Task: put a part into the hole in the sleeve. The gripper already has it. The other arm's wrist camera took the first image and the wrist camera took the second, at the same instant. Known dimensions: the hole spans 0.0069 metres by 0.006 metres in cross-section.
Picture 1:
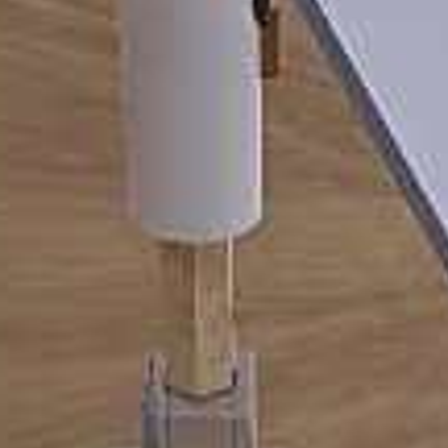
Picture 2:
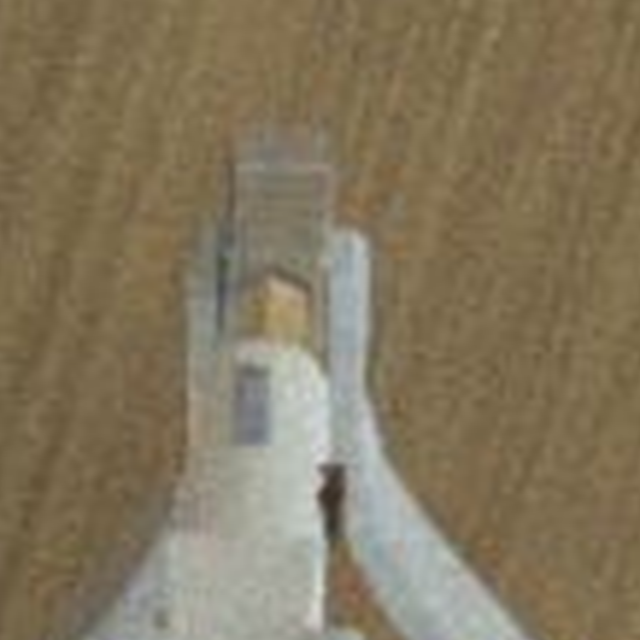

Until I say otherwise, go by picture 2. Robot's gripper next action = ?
It's lined up and straight, so push it straight in.
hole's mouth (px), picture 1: [200, 379]
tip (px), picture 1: [200, 376]
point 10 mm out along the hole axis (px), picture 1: [197, 281]
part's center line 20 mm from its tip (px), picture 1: [194, 169]
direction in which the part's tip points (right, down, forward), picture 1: [-0.01, 0.80, 0.60]
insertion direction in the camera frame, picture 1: [-0.01, 0.80, 0.60]
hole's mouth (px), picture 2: [271, 305]
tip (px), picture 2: [271, 306]
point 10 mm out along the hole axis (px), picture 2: [266, 360]
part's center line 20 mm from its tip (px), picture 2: [261, 422]
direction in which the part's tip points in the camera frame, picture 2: [0.02, -0.55, 0.83]
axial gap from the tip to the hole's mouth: 0 mm
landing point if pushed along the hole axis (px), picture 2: [271, 305]
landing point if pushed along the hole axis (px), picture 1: [200, 379]
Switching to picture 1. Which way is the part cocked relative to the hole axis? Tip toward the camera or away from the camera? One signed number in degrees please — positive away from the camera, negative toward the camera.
0
